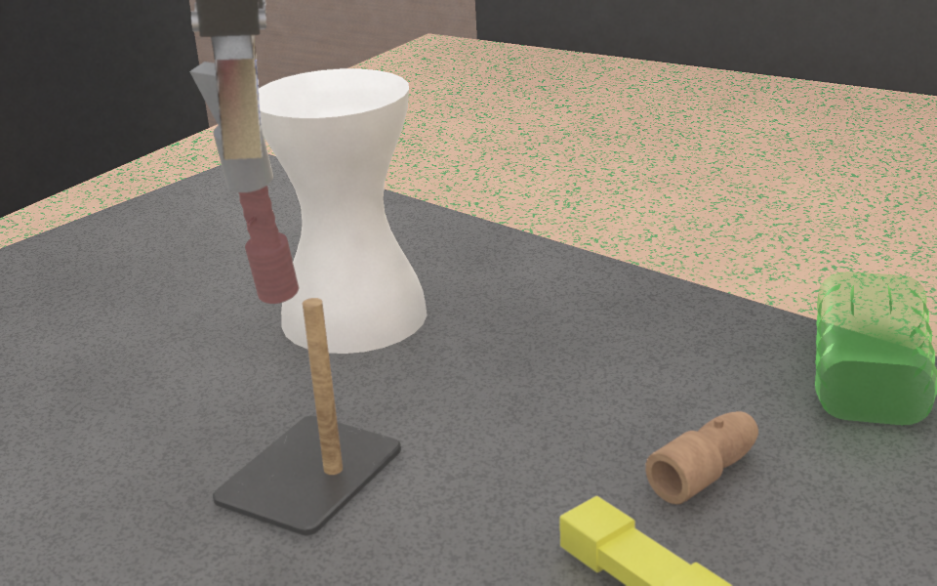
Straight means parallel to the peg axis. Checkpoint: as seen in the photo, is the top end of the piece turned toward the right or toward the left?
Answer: left

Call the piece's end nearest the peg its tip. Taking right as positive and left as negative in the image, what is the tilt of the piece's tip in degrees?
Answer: 5°

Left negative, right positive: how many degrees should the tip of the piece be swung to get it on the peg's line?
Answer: -5°

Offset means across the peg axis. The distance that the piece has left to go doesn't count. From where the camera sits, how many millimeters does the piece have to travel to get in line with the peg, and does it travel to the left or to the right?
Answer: 8.9 mm, to the right

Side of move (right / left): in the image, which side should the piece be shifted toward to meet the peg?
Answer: Right

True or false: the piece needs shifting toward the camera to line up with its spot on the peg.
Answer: True

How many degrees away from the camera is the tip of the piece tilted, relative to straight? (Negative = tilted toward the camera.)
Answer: 8°

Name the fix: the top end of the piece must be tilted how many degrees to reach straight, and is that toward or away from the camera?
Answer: 8 degrees away from the camera

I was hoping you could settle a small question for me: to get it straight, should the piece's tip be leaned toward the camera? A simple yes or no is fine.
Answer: Yes
